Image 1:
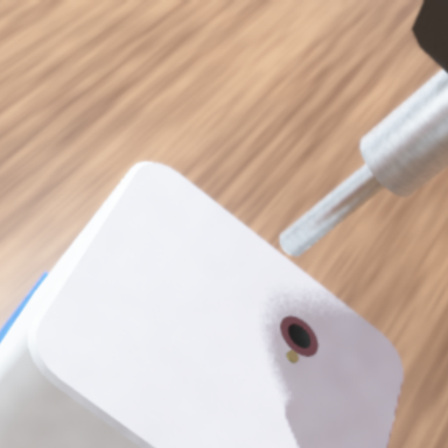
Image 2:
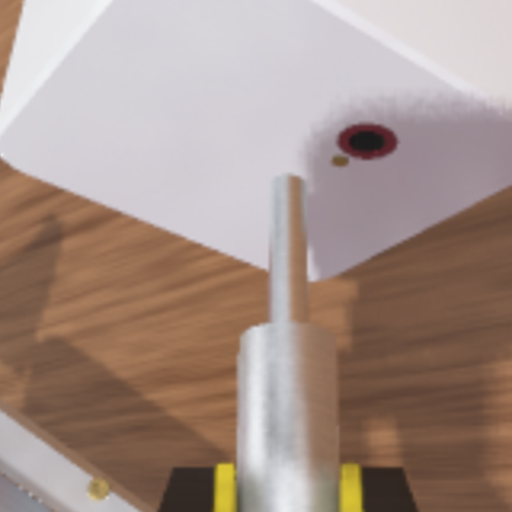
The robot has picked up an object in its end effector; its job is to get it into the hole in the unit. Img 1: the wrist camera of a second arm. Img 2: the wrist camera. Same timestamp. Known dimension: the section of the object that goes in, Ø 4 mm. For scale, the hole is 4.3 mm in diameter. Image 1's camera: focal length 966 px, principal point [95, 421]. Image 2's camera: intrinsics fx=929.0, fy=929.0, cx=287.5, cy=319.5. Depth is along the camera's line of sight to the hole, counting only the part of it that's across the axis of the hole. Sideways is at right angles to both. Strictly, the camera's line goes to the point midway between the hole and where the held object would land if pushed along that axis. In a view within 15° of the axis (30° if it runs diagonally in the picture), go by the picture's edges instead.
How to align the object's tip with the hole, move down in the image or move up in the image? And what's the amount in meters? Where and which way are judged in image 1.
down, 0.011 m

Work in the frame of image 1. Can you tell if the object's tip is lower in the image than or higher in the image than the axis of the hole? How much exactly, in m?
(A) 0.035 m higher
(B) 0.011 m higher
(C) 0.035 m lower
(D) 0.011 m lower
B

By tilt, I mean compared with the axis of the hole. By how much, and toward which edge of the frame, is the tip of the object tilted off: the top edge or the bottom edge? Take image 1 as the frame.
4° toward the top edge

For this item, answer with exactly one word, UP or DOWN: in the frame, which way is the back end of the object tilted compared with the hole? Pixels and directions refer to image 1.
DOWN

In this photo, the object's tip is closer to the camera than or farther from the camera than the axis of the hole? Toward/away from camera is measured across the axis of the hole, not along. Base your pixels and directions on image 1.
closer

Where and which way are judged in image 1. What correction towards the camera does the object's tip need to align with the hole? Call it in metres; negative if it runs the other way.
-0.003

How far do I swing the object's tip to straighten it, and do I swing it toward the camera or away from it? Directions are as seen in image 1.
2°, away from the camera

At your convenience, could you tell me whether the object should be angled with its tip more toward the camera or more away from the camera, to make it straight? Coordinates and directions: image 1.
Away
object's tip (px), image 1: [287, 246]
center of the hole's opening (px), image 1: [299, 336]
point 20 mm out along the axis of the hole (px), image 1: [396, 256]
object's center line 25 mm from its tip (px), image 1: [432, 129]
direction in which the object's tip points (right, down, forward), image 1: [-0.55, 0.43, 0.72]
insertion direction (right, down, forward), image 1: [-0.48, 0.46, 0.74]
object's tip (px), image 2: [287, 179]
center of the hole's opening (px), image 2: [367, 141]
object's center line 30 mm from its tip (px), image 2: [287, 461]
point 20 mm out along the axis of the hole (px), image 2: [360, 297]
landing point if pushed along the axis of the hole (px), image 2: [294, 98]
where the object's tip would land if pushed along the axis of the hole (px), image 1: [242, 288]
